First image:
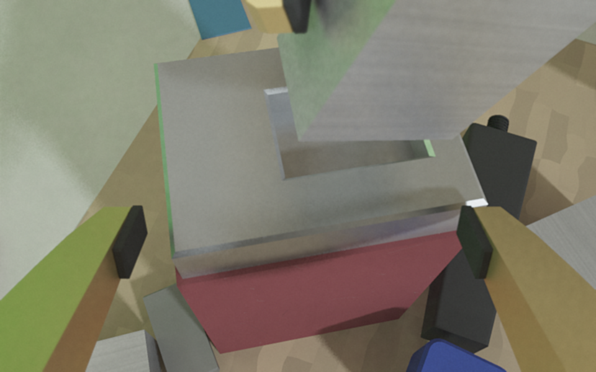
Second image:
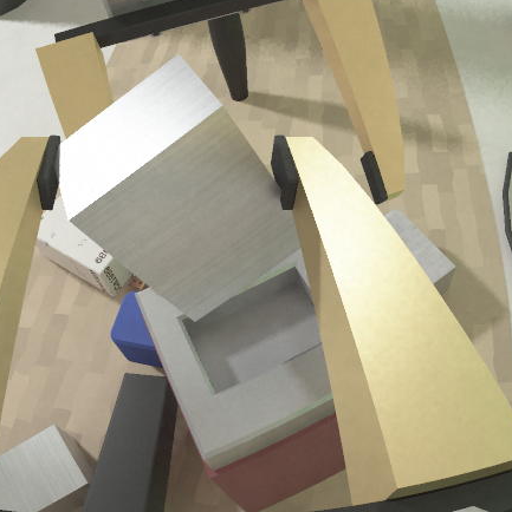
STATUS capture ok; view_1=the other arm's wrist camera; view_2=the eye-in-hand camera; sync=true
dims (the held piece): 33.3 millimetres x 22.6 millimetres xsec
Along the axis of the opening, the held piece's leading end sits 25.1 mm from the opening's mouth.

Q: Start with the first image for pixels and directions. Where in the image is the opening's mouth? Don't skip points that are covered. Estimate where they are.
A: (346, 122)
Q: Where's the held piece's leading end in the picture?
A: (366, 89)
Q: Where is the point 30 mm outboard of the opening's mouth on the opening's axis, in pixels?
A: (363, 36)
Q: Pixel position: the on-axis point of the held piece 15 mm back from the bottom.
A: (404, 41)
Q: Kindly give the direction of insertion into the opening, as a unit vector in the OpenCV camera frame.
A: [-0.03, 0.45, 0.89]
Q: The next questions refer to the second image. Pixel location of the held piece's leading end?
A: (234, 249)
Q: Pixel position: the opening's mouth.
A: (257, 326)
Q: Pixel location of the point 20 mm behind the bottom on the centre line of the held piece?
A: (194, 205)
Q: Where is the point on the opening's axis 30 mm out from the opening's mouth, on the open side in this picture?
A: (243, 268)
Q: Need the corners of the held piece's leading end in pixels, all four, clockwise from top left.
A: (164, 257), (269, 181), (314, 237), (194, 322)
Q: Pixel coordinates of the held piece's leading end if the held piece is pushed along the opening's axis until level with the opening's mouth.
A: (247, 298)
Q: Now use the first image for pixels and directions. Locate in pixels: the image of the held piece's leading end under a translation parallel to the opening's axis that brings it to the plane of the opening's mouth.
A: (351, 154)
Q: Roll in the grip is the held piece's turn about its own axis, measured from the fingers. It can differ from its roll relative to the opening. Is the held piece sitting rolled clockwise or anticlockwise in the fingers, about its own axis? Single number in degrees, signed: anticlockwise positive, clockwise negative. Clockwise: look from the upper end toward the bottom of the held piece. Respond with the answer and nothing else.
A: 21
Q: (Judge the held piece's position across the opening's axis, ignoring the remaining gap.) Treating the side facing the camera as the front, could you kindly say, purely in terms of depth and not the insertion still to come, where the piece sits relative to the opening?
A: In front of it
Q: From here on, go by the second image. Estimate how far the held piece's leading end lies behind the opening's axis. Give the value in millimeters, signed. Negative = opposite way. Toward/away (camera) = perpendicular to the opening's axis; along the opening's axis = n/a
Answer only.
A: 9.2
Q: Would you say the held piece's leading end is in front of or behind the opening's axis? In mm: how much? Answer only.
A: Behind, 9.2 mm
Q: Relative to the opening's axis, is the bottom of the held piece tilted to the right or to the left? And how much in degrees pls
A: Right, 17 deg
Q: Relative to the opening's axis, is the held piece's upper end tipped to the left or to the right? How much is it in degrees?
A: Left, 17 deg
